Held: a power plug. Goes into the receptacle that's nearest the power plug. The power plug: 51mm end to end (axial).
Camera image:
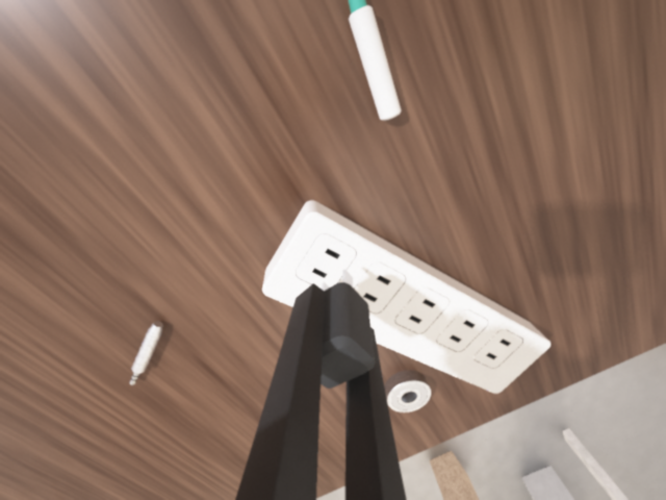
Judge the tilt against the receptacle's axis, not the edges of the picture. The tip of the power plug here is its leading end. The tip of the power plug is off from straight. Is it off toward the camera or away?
toward
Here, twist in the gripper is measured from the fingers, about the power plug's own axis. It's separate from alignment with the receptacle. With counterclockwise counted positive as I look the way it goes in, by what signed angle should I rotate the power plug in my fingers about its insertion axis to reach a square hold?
7.2°
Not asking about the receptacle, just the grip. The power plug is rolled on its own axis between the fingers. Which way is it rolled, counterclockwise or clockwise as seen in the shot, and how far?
Clockwise, 7.2°
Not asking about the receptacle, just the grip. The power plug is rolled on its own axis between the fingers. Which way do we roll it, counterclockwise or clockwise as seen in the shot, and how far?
Counterclockwise, 7.2°
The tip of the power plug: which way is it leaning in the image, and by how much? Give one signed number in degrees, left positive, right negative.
-8.5°
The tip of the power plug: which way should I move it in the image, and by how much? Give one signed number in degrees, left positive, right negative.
8.5°
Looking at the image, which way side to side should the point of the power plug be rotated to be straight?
Left
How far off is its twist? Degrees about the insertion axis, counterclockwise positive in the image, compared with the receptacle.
-19.3
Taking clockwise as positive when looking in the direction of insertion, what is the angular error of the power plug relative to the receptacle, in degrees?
19.3°
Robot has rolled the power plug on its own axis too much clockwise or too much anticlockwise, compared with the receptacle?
clockwise
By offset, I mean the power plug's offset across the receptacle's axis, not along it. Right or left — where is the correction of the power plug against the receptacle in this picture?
Left
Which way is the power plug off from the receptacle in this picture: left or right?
right
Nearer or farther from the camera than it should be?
farther
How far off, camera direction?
3.9 mm too far from the camera.
